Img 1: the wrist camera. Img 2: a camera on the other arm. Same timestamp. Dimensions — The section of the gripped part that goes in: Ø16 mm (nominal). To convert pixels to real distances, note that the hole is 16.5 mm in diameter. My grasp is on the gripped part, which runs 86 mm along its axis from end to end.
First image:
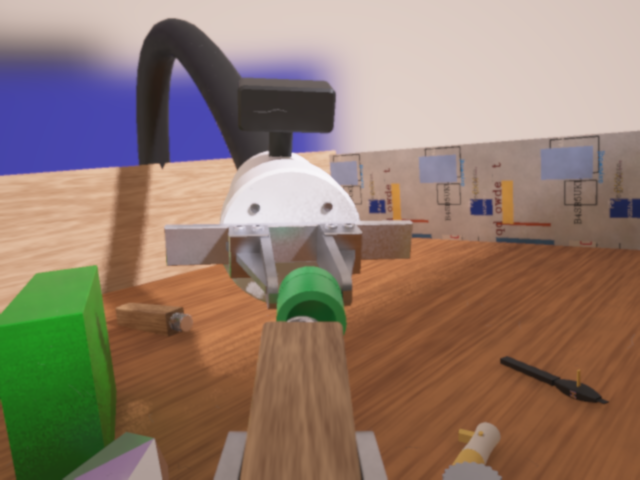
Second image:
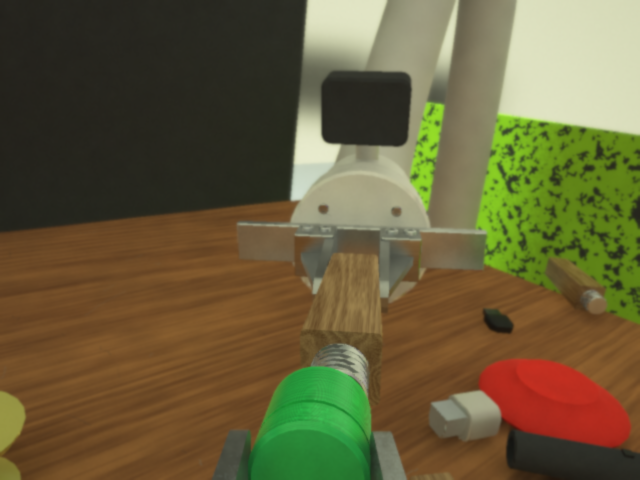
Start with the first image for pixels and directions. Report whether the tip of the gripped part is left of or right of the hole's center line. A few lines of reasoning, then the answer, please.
Tip at (302, 340), hole at (311, 323)
Gap along the axis ≈ 9.3 mm
Pushed straight in, it lands at (302, 326)
Its miss has a component of 9.3 px left
Scale that way ≈ 3.13 px/mm
Offset = 9.3 / 3.13 = 3.0 mm
Final answer: Left
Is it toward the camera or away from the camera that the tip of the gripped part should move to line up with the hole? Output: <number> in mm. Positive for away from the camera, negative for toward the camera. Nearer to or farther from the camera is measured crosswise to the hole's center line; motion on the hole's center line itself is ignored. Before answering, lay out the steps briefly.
The first image: tip at (302, 340), hole at (311, 323)
The second image: tip at (335, 398), hole at (320, 413)
Let g be the gap along the axis, d the offset away from the first image's camera, and s the offset to the right in the first image
s ≈ -3.0 mm
In the first image it looks 4.7 mm out along the axis: 0.43 g + 0.9 d + 0.02 s = 4.7
In the second image it looks 4.2 mm out along the axis: 0.5 g - 0.86 d - 0.09 s = 4.2
Solving: g = 9.3 mm, d = 0.8 mm
Final answer: -0.8
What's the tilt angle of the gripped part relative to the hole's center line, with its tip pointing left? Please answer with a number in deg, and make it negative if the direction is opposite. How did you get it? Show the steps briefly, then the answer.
Tip at (302, 340)
50 mm back along its center line: (301, 430)
If it were straight, that would be at (305, 451)
The difference has a component of 2.7 px left
At about 4.78 px/mm, that's 2.7 / 4.78 = 0.6 mm
Its back end leans asin(0.6 / 50) = 1° that way, so its tip points right
Final answer: -1
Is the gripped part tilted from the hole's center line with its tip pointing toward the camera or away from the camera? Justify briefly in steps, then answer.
If it were straight, the gripped part would be seen about 27° from end-on
It's seen about 22° from end-on
Its back end leans 27 - 22 = 5° toward the camera, so its tip points away from the camera
Final answer: Away
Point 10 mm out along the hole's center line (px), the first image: (312, 338)
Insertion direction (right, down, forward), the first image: [-0.04, -0.28, 0.96]
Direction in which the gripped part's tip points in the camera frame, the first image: [-0.03, -0.19, 0.98]
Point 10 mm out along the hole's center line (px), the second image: (324, 392)
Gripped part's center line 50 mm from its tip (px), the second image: (348, 312)
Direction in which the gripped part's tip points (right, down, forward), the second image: [-0.11, 0.28, -0.95]
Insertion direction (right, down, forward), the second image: [-0.10, 0.19, -0.98]
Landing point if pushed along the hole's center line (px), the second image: (333, 418)
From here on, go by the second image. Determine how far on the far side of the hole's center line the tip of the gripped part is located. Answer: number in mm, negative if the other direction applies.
0.5
